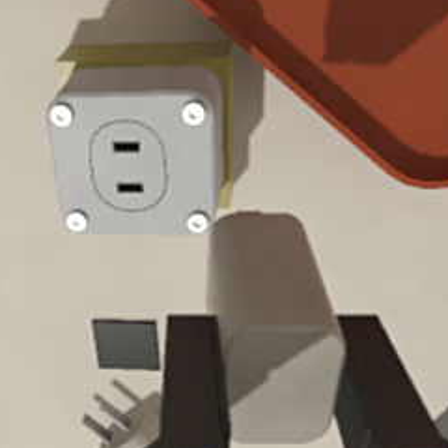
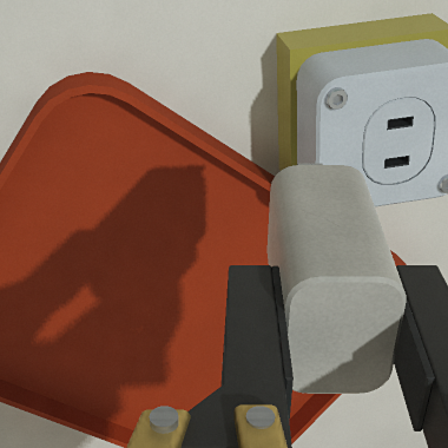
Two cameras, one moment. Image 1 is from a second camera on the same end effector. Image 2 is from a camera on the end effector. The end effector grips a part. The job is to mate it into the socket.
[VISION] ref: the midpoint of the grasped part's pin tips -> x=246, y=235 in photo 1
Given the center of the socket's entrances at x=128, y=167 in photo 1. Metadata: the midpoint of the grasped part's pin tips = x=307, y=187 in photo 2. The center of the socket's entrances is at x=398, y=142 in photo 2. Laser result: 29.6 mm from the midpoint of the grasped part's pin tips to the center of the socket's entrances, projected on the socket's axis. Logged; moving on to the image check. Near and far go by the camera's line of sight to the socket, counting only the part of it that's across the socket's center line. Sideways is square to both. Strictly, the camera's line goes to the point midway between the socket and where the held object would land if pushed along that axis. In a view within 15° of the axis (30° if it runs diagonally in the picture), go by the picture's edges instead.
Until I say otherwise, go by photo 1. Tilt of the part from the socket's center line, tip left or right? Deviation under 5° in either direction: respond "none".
Left
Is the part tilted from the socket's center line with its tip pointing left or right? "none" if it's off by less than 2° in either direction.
Left
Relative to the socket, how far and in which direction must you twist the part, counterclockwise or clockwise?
Twist it 4° counterclockwise.
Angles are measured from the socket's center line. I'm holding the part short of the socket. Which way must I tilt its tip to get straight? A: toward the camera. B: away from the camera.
A
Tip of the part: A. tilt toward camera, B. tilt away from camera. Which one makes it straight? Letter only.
A
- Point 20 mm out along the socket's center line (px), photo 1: x=114, y=197
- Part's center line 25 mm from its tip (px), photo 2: x=318, y=237
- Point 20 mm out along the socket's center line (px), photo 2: x=424, y=171
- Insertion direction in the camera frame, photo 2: [-0.17, -0.59, 0.79]
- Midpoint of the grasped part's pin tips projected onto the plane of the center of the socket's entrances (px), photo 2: x=280, y=142
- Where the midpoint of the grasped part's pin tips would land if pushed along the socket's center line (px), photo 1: x=253, y=185
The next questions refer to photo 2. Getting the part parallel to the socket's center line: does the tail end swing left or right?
Right
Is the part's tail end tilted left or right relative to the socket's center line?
Left
